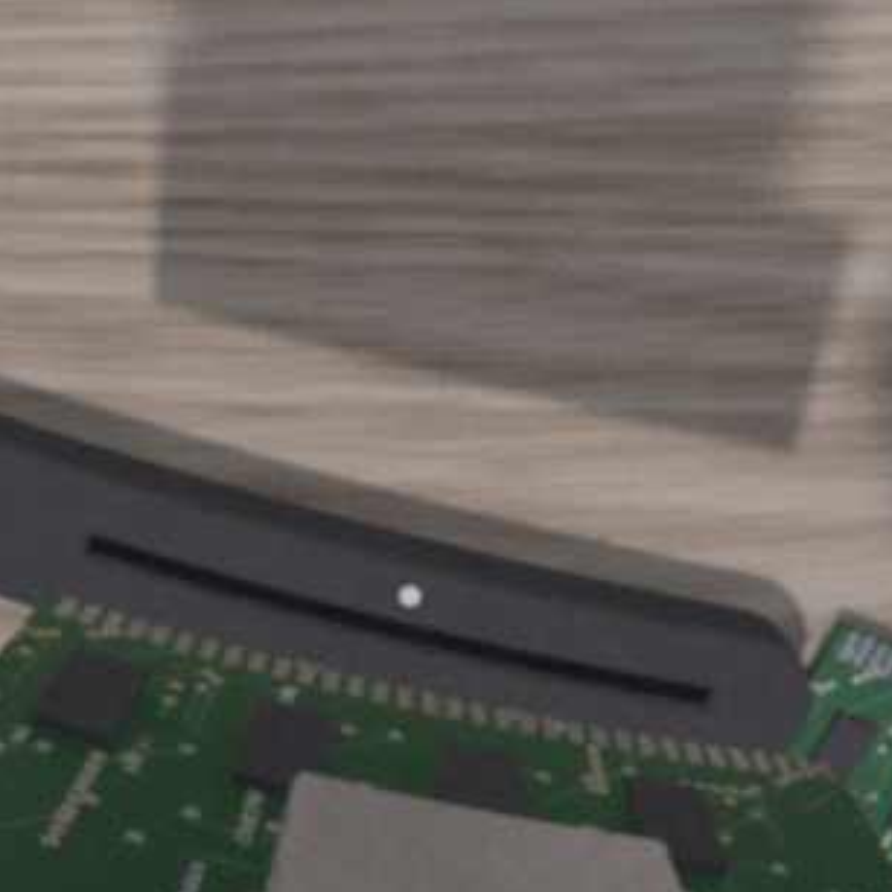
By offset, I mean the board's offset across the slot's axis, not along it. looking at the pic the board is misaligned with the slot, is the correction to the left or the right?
to the left
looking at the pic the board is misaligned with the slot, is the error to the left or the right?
to the right
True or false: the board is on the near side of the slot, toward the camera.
True
